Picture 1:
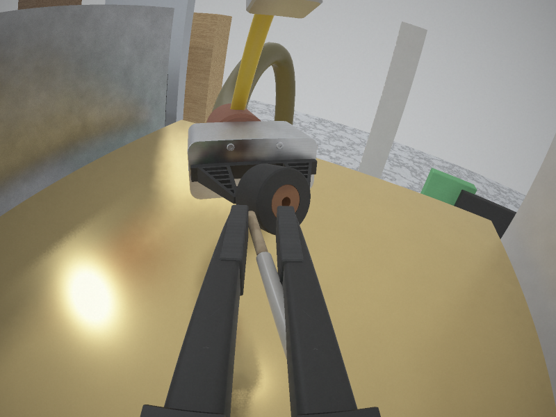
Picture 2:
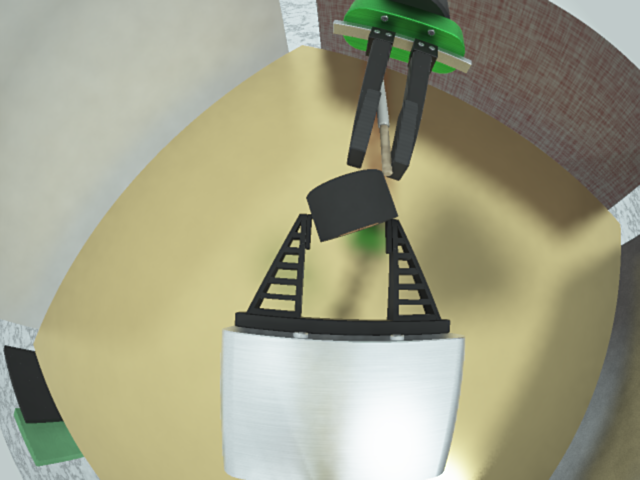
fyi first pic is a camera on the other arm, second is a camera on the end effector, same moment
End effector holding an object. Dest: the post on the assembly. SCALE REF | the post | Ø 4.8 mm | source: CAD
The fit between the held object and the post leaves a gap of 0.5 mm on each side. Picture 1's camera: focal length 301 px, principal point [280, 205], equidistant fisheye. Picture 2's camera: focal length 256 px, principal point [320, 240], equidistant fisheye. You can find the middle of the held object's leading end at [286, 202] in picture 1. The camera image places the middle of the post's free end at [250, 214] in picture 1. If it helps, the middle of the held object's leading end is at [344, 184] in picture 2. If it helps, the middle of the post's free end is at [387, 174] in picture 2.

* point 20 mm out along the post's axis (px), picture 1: [243, 193]
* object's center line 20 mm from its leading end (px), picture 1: [263, 195]
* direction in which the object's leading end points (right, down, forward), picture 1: [0.61, 0.21, -0.76]
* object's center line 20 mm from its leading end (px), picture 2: [358, 227]
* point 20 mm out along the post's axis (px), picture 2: [389, 212]
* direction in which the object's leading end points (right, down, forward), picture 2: [-0.31, -0.95, 0.04]
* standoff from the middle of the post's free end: 8.2 mm
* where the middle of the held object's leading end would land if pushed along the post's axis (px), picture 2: [344, 169]
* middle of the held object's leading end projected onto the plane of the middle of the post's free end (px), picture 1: [290, 210]

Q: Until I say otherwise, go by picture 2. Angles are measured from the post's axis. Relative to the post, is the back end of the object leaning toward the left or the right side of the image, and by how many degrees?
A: Toward the right side, 19.3 degrees

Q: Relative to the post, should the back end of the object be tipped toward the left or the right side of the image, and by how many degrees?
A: Toward the left side, 19.3 degrees

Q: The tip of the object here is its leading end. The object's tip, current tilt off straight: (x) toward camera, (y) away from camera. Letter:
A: x

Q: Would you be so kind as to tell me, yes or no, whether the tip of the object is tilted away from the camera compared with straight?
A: No

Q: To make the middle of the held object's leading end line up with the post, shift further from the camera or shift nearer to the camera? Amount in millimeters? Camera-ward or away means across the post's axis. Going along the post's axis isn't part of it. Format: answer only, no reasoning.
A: further, 3.6 mm

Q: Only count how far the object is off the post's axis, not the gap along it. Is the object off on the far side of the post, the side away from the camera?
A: No
